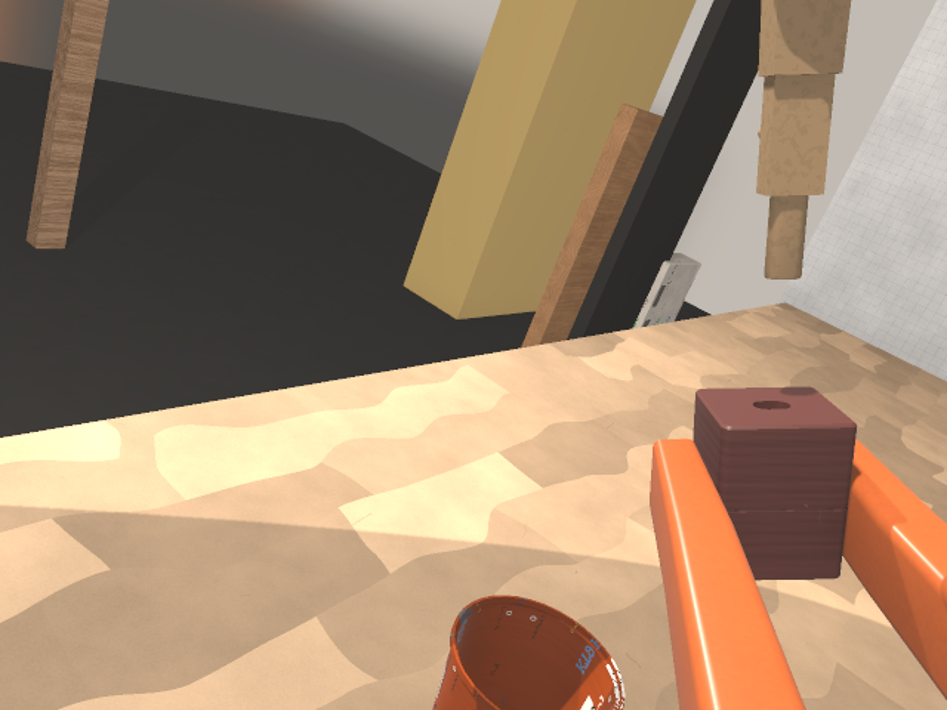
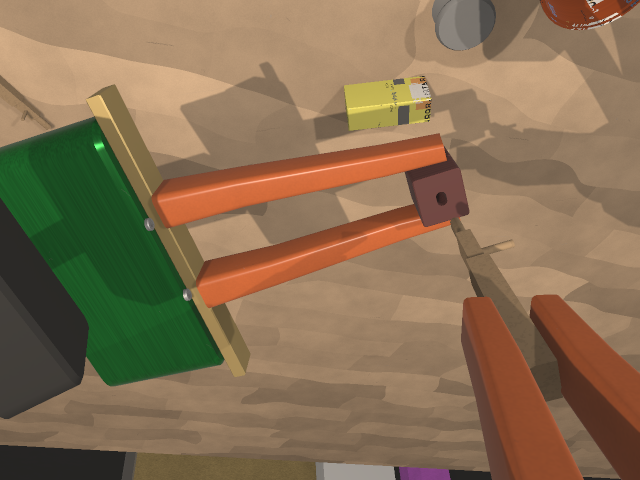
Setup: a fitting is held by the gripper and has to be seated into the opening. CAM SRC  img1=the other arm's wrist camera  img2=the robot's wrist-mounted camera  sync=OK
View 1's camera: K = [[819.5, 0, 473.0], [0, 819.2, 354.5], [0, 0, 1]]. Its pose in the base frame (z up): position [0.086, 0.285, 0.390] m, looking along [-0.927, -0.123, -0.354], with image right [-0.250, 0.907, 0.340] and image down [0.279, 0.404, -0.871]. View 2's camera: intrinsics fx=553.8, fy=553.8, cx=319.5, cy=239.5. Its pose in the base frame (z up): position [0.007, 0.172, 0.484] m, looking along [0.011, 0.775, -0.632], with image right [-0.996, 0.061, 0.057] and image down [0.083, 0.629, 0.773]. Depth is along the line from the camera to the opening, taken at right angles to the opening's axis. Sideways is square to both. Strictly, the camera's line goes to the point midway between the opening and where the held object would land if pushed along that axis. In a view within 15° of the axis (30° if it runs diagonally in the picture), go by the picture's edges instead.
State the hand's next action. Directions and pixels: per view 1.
It's lined up and straight, so guide it straight in.
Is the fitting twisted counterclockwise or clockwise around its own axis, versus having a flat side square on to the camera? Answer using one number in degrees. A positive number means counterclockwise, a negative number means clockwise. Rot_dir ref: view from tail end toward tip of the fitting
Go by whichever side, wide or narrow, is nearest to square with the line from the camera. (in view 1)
20
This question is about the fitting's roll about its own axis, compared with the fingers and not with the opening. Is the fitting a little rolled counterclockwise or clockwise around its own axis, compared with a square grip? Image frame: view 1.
Counterclockwise
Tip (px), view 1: (782, 277)
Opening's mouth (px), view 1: (771, 405)
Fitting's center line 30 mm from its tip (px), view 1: (801, 48)
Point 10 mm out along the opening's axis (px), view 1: (777, 339)
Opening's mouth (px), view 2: (441, 198)
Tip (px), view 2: (455, 223)
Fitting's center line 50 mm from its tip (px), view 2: (507, 321)
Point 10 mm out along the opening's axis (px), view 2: (448, 211)
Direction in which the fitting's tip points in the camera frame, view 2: [-0.03, -0.48, 0.88]
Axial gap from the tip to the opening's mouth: 19 mm
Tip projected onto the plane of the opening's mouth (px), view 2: (442, 198)
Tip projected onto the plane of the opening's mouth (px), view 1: (772, 404)
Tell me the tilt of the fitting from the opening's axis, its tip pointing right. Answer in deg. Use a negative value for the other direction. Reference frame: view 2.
0
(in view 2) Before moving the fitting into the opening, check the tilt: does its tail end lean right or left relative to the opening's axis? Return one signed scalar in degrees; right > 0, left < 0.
0
